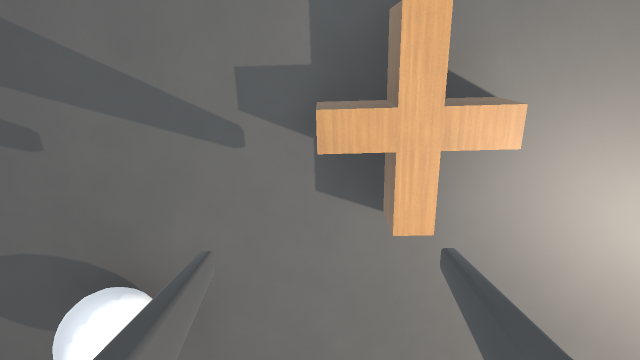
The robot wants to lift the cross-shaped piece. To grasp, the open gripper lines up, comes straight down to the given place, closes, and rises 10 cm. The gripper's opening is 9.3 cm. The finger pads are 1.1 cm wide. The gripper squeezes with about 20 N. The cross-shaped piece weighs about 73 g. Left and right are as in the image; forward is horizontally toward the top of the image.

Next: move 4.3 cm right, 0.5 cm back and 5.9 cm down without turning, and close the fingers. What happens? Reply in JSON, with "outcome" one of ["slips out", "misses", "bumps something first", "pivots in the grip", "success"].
{"outcome": "success"}
